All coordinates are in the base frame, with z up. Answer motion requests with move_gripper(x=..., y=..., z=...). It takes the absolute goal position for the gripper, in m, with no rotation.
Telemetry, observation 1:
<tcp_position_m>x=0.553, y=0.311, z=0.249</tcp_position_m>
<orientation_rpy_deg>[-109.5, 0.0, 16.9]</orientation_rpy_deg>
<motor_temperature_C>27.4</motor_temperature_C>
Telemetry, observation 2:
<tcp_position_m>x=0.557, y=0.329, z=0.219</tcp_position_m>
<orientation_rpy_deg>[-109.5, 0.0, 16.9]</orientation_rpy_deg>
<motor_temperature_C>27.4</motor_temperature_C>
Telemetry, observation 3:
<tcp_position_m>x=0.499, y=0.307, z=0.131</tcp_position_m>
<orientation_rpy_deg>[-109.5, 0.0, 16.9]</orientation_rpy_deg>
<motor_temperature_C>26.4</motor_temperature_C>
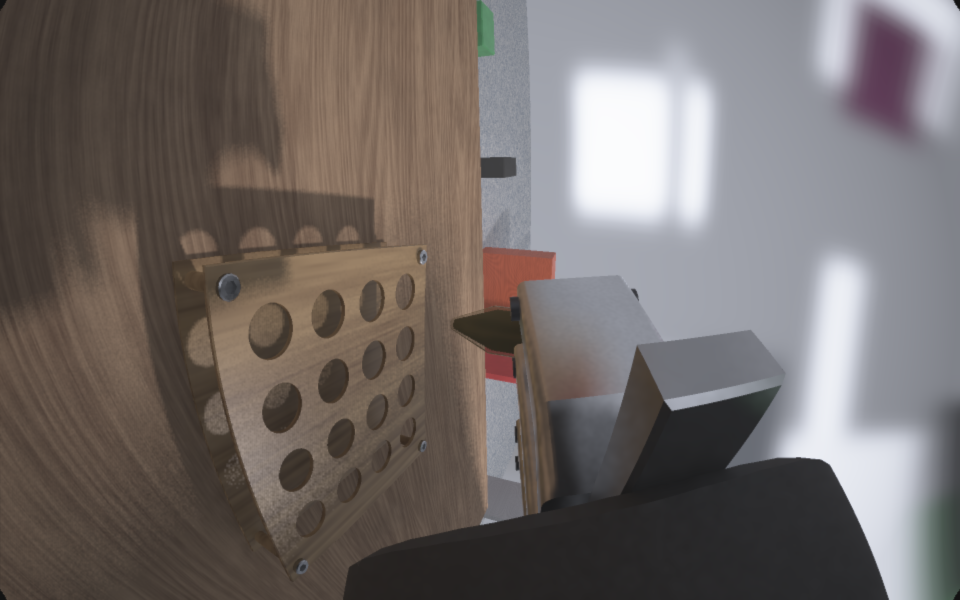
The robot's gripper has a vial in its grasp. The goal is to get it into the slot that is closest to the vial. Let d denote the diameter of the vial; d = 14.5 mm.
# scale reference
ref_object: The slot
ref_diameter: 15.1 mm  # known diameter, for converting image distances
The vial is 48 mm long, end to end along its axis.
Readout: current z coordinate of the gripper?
0.131

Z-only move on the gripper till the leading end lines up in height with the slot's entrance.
move_gripper(x=0.499, y=0.307, z=0.099)

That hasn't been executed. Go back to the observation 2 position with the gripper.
move_gripper(x=0.557, y=0.329, z=0.219)
